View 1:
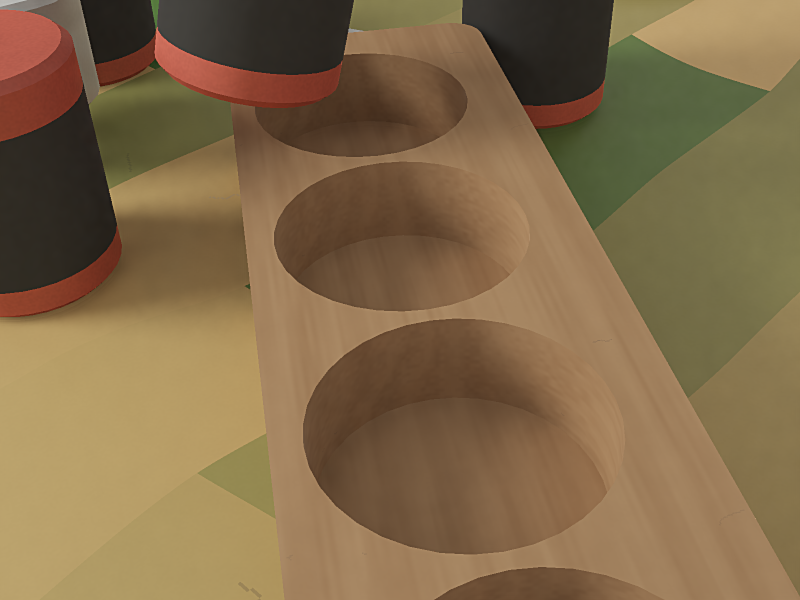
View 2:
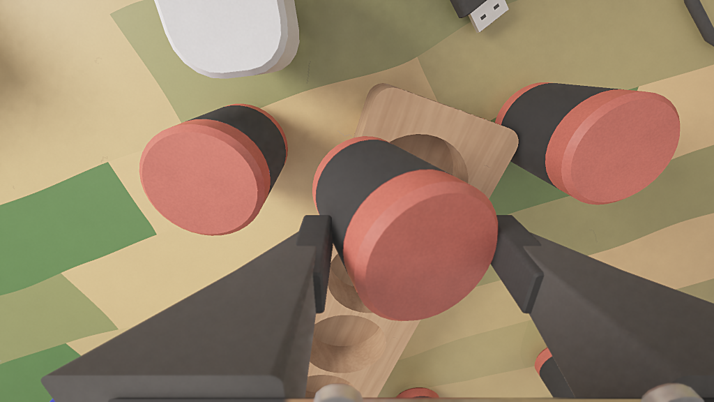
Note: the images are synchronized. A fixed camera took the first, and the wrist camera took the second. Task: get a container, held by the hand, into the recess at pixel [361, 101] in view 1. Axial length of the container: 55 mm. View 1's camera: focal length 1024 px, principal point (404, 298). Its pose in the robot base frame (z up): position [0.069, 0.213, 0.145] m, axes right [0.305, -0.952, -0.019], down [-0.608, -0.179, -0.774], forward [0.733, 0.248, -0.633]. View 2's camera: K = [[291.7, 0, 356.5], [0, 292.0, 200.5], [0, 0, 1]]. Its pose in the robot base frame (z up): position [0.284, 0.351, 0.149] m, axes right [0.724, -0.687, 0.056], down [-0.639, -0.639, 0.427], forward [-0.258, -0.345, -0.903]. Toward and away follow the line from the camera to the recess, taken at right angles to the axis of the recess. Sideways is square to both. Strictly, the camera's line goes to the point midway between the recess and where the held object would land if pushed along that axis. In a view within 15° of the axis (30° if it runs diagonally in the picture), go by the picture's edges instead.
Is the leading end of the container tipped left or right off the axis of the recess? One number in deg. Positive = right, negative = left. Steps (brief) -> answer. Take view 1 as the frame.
Leading end at (246, 74)
10 mm back along its center line: (252, 31)
If it were straight, that would be at (241, 33)
The difference has a component of 11.1 px right
At about 4.58 px/mm, that's 11.1 / 4.58 = 2.4 mm
Its tail end leans asin(2.4 / 10) = 14° that way, so its leading end points left
Answer: -14
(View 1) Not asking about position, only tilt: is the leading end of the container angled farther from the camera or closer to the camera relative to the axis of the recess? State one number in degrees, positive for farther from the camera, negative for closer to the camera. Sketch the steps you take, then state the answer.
If it were straight, the container would be seen about 64° from end-on
It's seen about 70° from end-on
Its tail end leans 70 - 64 = 6° farther from the camera, so its leading end points closer to the camera
Answer: -6
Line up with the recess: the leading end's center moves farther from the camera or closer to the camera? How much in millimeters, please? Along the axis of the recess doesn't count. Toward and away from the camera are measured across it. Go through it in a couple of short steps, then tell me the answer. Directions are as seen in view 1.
View 1: leading end at (246, 74), recess at (361, 101)
View 2: leading end at (360, 185), recess at (413, 189)
Let g be the gap along the axis, d the offset away from view 1's camera, and s the offset to the right in view 1
s ≈ -25.7 mm
In view 1 it looks 7.0 mm out along the axis: 0.88 g + 0.47 d + 0.03 s = 7.0
In view 2 it looks -17.6 mm across the axis (right is positive): 0.81 d + 0.58 s = -17.6
Solving: g = 10.6 mm, d = -3.3 mm
Answer: farther, 3.3 mm
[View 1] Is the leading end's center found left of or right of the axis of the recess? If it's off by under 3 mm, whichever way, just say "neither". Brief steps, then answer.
Leading end at (246, 74), recess at (361, 101)
Gap along the axis ≈ 10.5 mm
Pushed straight in, it lands at (252, 115)
Its miss has a component of 109.9 px left
Scale that way ≈ 4.28 px/mm
Offset = 109.9 / 4.28 = 25.7 mm
Answer: left
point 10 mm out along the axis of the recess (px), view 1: (359, 62)
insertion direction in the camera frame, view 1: [0.02, 0.77, 0.63]
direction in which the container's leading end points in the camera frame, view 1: [-0.21, 0.84, 0.50]
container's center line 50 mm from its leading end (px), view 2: (424, 251)
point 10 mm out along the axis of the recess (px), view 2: (419, 198)
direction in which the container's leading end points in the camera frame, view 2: [-0.32, -0.39, 0.86]
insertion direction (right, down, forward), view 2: [-0.06, -0.43, 0.90]
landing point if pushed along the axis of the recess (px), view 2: (359, 176)
